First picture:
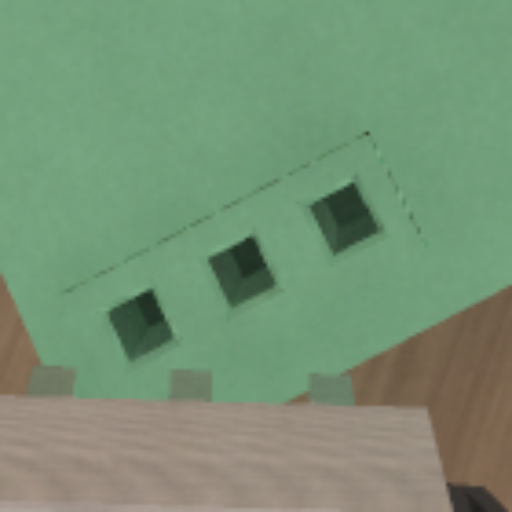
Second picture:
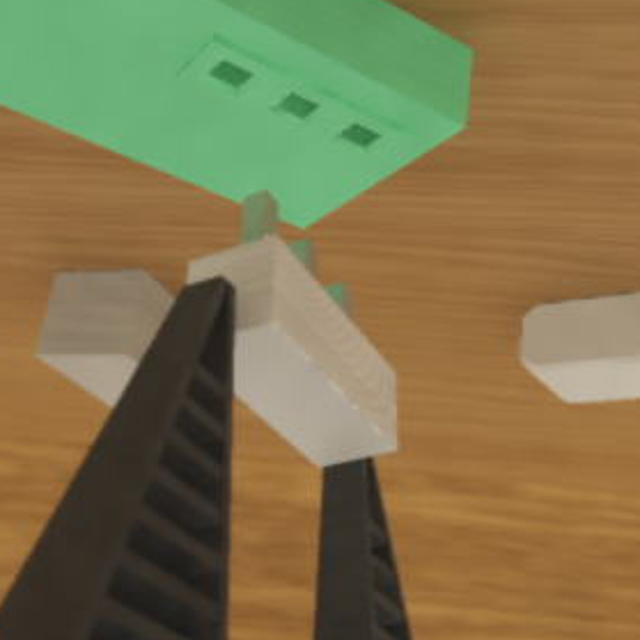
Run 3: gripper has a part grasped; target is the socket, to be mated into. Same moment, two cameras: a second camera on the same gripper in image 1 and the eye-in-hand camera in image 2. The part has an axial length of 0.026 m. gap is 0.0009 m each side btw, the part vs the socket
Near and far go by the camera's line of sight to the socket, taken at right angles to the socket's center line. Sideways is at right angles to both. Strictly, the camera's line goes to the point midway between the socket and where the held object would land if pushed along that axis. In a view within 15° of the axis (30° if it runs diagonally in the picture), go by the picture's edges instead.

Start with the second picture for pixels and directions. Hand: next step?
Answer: Swing the part's tail end 6° left and 13° away from the camera, pivoting on its leading end. Turn it 30° counterclockwise, as seen from its tail end. Move the part 4.1 mm left and 0.7 mm away from the camera. Then push it straight in.
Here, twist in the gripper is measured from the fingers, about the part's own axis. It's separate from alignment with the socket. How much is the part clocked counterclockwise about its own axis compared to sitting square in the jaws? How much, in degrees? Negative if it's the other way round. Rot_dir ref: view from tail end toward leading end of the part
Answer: 1
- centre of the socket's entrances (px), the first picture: (241, 273)
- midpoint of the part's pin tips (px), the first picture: (190, 390)
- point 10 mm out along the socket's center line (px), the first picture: (230, 300)
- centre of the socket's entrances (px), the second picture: (297, 109)
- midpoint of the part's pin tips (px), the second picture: (301, 248)
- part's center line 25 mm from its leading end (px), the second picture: (297, 393)
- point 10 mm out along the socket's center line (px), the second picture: (288, 163)
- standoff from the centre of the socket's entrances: 24.2 mm
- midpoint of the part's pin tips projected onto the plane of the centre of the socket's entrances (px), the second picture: (323, 111)
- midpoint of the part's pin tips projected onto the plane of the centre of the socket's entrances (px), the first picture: (224, 311)
